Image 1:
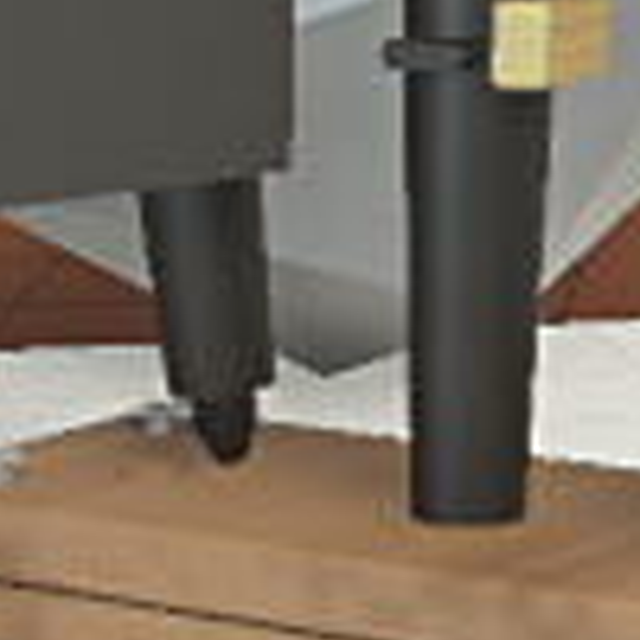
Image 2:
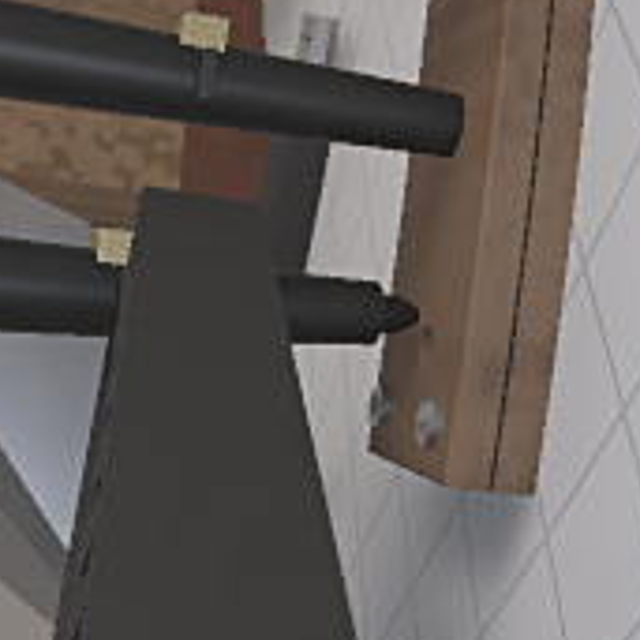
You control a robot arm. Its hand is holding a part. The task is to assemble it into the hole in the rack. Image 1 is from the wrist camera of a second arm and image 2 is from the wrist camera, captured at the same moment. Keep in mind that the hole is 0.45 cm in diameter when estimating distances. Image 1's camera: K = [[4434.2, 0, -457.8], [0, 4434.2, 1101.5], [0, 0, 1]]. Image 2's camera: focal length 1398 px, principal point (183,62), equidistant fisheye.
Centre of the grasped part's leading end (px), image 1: (231,462)
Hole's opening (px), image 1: (150,471)
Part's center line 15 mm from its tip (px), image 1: (202,215)
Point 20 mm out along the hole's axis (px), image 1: (151,134)
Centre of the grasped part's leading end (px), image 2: (416,315)
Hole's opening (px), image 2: (425,347)
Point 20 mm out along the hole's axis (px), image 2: (228,319)
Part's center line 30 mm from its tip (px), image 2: (126,295)
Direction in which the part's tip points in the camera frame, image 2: [0.97, 0.11, 0.20]
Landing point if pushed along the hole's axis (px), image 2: (418,316)
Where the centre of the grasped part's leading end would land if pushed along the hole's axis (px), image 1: (230,466)

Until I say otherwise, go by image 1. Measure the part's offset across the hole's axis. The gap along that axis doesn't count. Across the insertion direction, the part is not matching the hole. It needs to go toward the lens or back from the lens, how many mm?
Toward the lens, 1 mm.

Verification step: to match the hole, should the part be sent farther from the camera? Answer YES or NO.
NO

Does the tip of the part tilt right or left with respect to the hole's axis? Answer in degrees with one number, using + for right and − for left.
7
